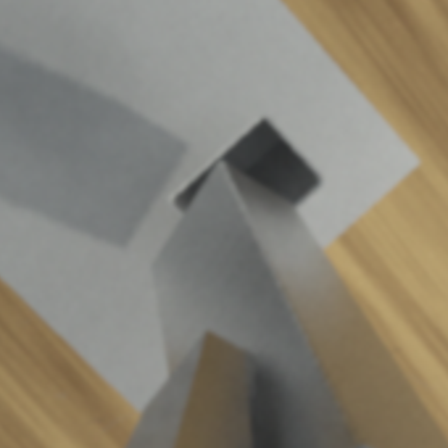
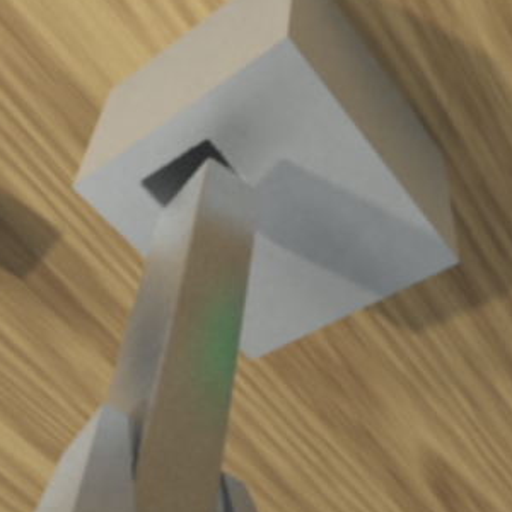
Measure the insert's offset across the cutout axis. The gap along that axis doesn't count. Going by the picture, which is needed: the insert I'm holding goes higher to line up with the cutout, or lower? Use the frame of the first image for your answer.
higher
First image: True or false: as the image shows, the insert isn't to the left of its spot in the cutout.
False
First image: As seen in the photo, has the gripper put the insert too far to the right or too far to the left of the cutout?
It has put it too far to the left.
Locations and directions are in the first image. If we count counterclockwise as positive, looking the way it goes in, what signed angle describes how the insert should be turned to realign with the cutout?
-15°
